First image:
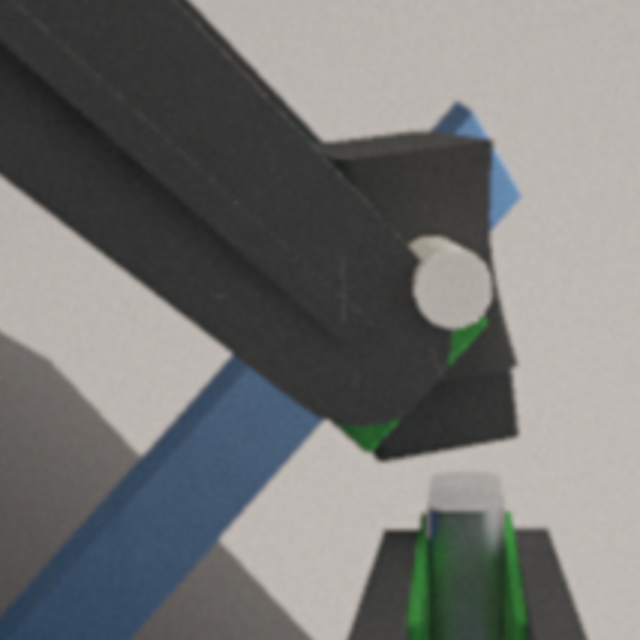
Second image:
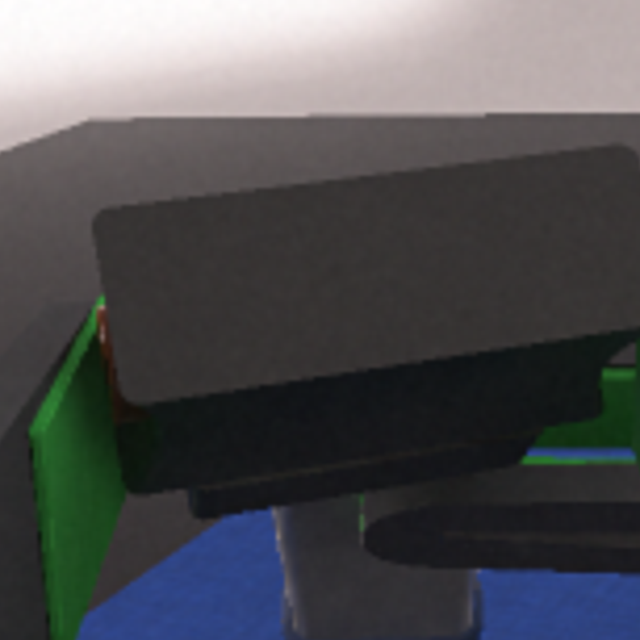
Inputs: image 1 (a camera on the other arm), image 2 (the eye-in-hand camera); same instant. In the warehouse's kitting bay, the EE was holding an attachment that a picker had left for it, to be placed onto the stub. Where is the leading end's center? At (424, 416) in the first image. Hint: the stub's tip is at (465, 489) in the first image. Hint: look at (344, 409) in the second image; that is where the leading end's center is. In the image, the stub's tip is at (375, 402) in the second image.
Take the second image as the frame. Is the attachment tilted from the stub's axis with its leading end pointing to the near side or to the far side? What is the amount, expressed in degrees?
Far side, 7°

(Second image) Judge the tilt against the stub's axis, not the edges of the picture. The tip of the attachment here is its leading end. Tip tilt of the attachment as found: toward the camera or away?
As found, the tip is tilted 7° away from the camera.

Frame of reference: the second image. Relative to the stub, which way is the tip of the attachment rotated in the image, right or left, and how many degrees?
Left, 8 degrees

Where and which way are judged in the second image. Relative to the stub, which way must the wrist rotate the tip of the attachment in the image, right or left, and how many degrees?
Right, 8 degrees

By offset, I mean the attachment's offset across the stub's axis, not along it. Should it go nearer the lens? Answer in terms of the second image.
No

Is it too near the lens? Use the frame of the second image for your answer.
Yes

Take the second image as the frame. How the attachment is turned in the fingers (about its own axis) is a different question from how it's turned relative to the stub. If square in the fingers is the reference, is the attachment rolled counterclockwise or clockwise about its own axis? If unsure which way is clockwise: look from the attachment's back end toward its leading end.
Counterclockwise

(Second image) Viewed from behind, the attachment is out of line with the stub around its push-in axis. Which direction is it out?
Counterclockwise

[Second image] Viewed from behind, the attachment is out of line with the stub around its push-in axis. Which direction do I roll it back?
Clockwise

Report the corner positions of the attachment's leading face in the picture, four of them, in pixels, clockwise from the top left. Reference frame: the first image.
(343, 397), (463, 377), (522, 438), (376, 465)

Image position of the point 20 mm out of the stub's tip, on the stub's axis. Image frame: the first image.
(464, 321)

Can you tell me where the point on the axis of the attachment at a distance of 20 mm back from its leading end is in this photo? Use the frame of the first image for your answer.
(401, 249)

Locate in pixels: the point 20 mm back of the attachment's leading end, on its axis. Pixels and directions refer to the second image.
(373, 326)

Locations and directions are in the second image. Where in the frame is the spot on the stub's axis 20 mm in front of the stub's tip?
(372, 300)

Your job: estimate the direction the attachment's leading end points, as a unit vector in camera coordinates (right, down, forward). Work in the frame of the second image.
[-0.18, 0.36, 0.92]

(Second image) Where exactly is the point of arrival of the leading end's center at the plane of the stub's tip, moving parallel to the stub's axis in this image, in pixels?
(347, 448)

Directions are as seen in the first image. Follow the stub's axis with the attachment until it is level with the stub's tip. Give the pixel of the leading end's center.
(425, 485)

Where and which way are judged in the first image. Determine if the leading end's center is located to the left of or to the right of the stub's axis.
Left

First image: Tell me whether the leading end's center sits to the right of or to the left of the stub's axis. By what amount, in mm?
Left, 4.8 mm

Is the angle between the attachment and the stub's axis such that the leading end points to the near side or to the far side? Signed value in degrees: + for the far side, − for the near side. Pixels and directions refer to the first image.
8

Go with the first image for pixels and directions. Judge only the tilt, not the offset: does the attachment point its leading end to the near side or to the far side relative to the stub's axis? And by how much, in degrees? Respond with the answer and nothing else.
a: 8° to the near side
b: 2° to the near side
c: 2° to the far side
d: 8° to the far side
d

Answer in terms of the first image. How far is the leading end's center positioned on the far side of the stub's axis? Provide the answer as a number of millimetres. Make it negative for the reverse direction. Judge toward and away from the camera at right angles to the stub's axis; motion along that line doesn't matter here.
2.9

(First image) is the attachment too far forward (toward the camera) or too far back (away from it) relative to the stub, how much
too far back, 2.9 mm
